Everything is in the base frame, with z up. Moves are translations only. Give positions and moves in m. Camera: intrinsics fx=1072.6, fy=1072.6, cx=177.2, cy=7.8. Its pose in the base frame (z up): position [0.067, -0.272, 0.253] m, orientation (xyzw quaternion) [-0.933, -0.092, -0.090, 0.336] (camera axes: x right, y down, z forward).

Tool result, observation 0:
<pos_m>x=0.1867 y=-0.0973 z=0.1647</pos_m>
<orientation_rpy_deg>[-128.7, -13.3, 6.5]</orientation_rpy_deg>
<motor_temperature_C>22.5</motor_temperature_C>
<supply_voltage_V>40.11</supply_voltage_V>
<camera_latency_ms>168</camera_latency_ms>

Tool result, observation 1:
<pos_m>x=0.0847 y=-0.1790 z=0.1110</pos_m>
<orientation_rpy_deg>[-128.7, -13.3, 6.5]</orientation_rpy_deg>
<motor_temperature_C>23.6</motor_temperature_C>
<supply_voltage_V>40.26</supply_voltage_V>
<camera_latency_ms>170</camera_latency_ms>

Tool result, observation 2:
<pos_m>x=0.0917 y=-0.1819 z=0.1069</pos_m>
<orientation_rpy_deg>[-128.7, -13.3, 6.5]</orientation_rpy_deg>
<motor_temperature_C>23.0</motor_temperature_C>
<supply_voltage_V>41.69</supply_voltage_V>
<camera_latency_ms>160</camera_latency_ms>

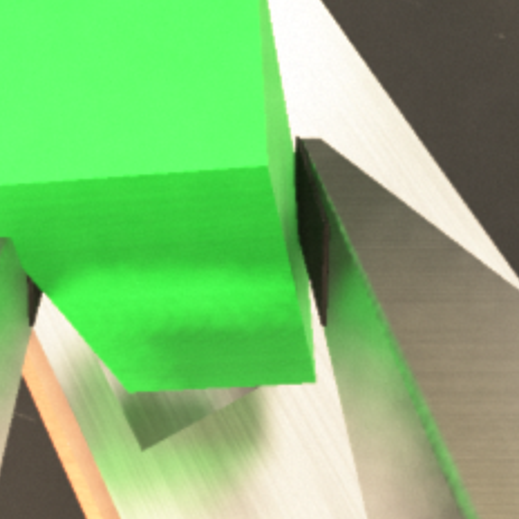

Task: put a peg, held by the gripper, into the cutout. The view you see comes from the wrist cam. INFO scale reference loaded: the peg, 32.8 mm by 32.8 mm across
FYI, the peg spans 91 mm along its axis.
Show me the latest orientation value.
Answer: [-128.7, -13.3, 6.5]
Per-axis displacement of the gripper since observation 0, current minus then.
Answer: x=-0.0950 y=-0.0846 z=-0.0578
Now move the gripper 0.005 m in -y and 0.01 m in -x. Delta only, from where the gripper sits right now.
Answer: x=-0.0100 y=-0.0050 z=0.0000
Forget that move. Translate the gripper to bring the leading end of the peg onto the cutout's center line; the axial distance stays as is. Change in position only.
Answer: x=-0.0055 y=0.0013 z=-0.0007
